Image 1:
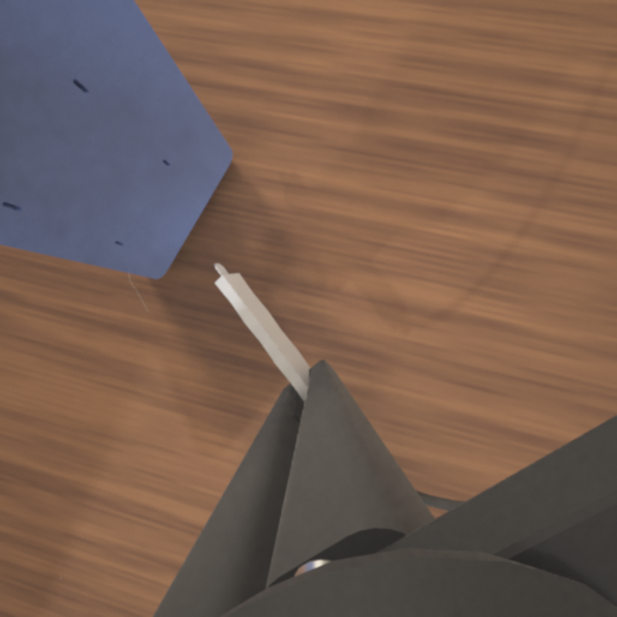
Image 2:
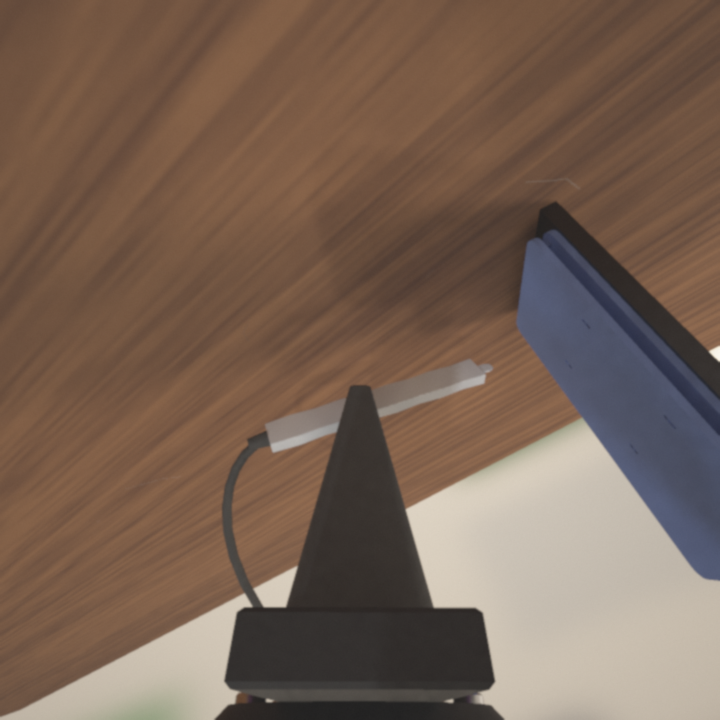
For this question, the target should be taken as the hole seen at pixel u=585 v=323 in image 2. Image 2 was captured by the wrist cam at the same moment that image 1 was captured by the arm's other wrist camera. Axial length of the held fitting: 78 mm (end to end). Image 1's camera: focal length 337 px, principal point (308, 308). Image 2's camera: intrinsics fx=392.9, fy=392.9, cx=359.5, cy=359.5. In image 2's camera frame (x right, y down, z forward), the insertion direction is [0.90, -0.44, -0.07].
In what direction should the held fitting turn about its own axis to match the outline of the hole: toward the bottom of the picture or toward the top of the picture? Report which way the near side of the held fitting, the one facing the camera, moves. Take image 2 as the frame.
Down
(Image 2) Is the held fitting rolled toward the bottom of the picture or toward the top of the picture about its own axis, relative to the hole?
Up
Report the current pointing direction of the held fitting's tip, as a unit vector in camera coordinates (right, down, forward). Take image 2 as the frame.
[0.93, -0.27, 0.25]
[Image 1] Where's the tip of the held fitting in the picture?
(216, 263)
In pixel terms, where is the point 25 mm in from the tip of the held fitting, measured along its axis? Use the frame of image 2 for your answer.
(427, 386)
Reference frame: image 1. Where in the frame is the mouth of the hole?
(119, 243)
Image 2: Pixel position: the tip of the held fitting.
(491, 366)
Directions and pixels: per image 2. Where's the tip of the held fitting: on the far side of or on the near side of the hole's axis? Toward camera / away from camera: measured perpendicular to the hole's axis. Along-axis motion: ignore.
Far side
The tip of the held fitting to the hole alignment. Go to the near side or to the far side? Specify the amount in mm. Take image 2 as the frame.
11 mm to the near side
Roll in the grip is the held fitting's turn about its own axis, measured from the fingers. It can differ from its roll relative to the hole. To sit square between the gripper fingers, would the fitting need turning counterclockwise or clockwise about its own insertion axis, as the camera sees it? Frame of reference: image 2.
Clockwise
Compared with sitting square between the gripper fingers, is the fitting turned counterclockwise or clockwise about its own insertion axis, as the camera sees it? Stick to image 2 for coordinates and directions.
Counterclockwise
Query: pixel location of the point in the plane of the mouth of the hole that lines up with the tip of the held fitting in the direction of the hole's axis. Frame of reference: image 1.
(144, 220)
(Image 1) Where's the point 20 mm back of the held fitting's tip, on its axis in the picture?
(253, 312)
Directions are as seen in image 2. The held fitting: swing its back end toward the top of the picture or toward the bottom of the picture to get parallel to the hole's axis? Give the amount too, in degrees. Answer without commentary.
6 degrees down
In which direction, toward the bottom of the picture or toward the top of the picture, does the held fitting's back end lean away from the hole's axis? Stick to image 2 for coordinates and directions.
Up
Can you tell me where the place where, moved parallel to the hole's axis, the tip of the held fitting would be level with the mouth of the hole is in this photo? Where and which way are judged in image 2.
(570, 328)
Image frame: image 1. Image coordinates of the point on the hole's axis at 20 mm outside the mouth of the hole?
(169, 275)
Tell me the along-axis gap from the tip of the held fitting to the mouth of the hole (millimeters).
29
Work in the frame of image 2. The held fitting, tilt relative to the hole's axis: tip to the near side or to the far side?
Far side
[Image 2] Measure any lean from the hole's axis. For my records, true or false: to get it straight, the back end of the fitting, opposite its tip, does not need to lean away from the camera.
False
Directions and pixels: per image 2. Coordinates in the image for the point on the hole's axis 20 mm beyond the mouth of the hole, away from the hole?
(526, 351)
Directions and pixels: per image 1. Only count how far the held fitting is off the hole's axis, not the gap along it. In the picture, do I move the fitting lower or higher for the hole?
Move it lower in the picture.
